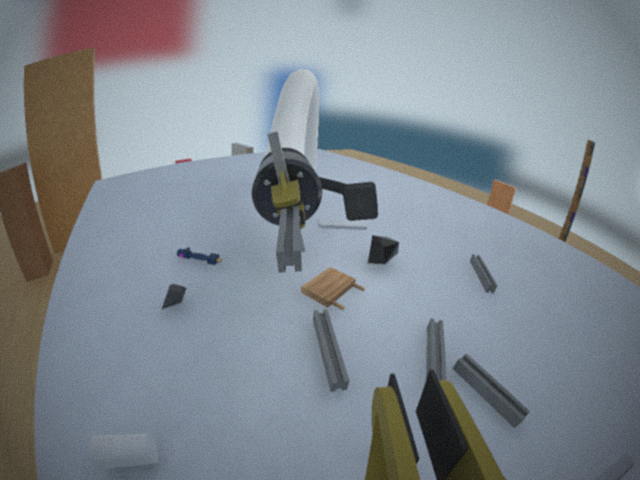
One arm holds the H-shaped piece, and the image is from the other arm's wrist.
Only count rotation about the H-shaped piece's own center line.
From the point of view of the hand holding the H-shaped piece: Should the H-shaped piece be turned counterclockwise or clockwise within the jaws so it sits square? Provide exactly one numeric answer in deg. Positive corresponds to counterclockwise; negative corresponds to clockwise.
-9
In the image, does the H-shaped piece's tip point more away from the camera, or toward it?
Toward
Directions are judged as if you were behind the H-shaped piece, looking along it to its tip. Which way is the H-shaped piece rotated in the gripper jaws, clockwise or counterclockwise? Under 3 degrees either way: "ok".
Counterclockwise
